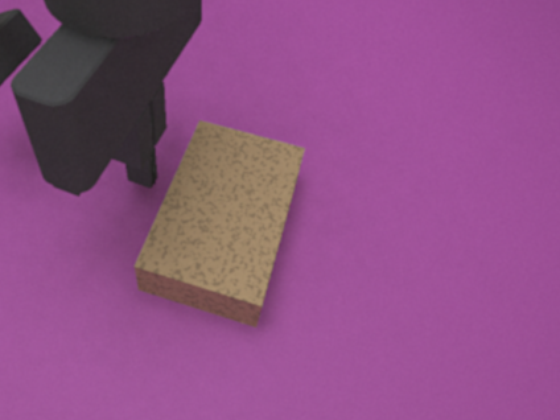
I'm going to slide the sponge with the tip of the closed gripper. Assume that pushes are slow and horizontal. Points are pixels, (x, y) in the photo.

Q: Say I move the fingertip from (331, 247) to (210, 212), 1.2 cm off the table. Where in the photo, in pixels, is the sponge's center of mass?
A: (225, 215)

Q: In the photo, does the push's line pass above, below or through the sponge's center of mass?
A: Through it

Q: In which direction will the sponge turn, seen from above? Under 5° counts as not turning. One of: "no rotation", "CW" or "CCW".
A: no rotation
